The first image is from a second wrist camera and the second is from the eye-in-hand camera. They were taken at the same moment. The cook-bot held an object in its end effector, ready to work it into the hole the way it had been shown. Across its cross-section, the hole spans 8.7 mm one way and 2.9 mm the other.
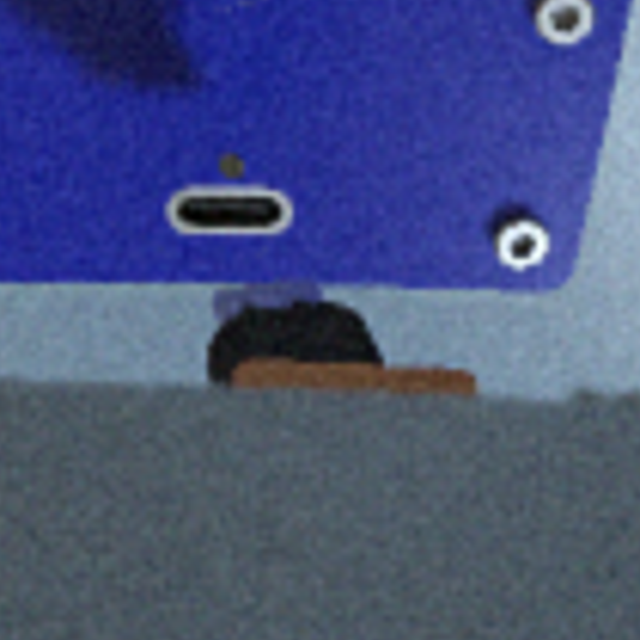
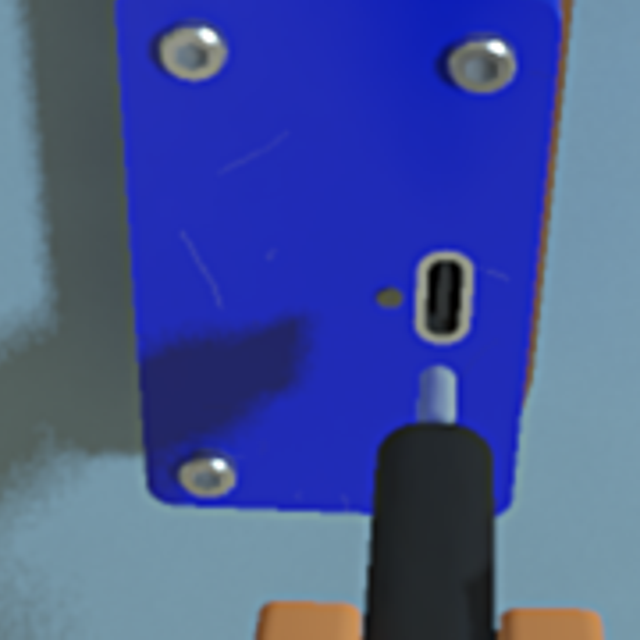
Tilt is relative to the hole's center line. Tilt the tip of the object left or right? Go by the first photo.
Right
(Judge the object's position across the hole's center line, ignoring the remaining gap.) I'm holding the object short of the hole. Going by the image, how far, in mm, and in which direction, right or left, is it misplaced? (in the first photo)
2.3 mm, right
